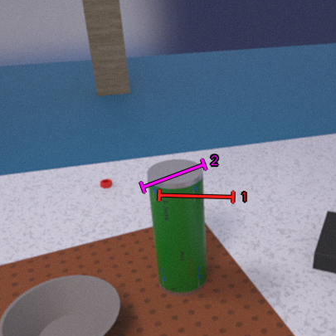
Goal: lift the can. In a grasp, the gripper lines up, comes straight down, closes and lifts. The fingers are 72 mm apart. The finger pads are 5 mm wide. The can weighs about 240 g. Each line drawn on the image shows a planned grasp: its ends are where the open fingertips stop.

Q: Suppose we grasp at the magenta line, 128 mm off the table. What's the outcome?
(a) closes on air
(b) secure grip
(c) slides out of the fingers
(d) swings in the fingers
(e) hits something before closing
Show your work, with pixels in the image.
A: Open fingertips: (142, 187) and (203, 164)
Way in: clear.
The fingers overlap it by 6 mm from their tips.
Width at the pads: 52 mm
Once gripped, the pads press on it head-on.
Weight: about 240 g
Center of mass: (179, 229), 2 mm horizontally from the middle of where it's gripped
The pads can hold that.
Answer: b
